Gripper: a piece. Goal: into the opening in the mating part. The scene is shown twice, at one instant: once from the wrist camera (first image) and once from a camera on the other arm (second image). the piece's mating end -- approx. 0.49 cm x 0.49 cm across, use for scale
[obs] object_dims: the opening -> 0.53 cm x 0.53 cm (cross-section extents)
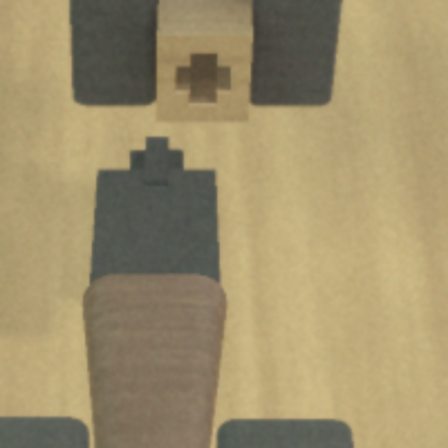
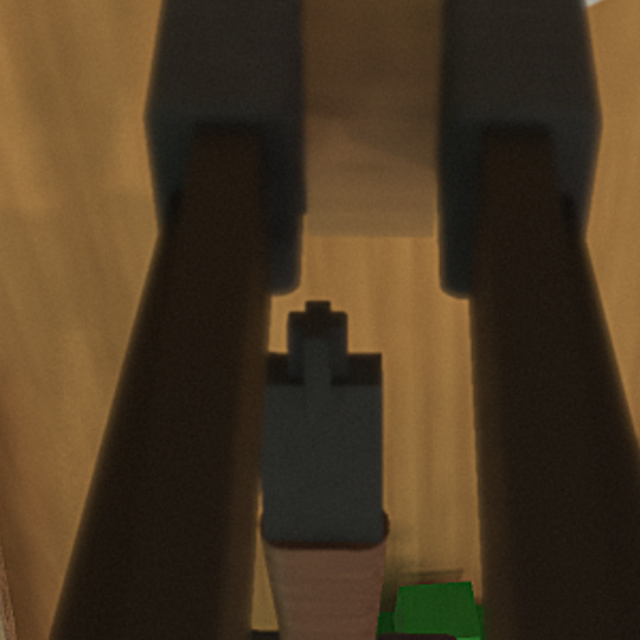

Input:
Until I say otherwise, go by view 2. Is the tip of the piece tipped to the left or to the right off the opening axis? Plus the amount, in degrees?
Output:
left, 1°
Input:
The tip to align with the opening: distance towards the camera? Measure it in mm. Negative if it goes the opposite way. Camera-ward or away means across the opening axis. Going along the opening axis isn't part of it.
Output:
0.8
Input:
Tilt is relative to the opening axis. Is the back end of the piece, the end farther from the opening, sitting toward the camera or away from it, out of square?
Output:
Toward the camera
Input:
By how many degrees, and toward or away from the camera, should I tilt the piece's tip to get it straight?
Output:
2 degrees, toward the camera.
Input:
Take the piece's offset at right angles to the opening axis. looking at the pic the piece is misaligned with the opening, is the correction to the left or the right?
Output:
to the right
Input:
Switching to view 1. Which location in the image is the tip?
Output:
(156,158)
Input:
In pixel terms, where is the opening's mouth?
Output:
(203,79)
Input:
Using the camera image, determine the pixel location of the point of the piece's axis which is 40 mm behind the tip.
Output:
(152,418)
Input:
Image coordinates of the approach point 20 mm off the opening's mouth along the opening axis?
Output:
(203,188)
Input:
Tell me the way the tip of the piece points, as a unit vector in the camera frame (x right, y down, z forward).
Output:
[0.06, -0.66, 0.74]
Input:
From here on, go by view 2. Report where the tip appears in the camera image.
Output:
(317,319)
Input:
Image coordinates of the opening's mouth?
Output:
(370,195)
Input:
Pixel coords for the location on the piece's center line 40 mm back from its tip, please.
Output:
(327,633)
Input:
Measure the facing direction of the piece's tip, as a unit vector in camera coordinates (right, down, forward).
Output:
[-0.04, -0.84, -0.54]
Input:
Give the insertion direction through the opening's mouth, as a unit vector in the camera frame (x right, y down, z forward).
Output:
[-0.03, -0.81, -0.58]
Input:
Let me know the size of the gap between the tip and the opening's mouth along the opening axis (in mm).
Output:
13.9 mm
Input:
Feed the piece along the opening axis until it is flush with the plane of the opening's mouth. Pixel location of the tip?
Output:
(314,188)
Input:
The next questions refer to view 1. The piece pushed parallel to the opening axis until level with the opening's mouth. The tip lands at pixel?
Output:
(159,85)
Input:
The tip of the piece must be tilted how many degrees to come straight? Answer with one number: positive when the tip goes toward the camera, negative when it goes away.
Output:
+2°
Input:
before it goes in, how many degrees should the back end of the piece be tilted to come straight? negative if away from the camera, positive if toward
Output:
-2°
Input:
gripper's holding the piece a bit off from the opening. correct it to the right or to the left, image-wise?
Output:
to the right
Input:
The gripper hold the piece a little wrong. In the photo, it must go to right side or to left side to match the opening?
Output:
Right side
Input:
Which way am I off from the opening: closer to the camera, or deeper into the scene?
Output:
Deeper into the scene.
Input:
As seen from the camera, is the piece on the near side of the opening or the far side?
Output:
far
